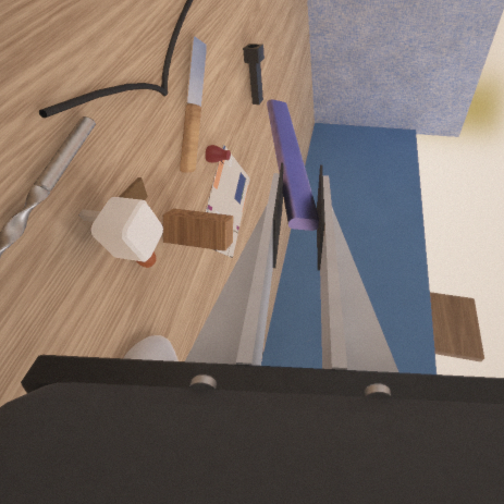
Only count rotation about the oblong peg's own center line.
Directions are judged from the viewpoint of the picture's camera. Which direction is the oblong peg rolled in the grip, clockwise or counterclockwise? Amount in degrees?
clockwise, 16°
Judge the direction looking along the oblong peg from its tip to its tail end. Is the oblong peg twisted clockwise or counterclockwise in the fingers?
counterclockwise
